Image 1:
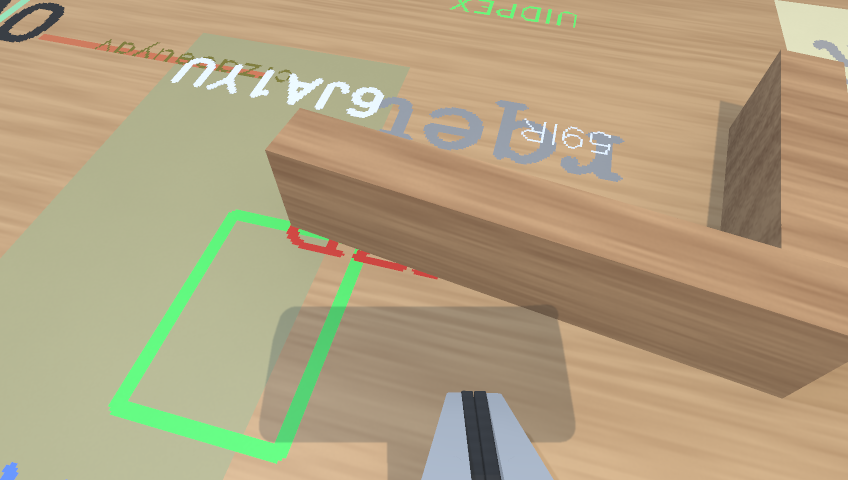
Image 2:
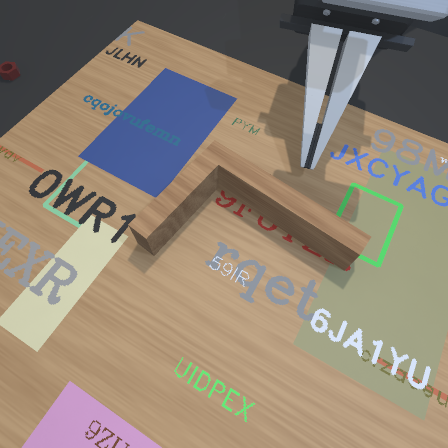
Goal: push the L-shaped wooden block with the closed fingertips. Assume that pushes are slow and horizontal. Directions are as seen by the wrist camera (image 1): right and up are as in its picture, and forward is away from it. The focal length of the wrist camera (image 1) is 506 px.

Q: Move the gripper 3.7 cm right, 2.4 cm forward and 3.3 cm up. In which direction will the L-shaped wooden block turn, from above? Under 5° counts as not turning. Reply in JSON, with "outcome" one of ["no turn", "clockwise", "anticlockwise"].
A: {"outcome": "no turn"}
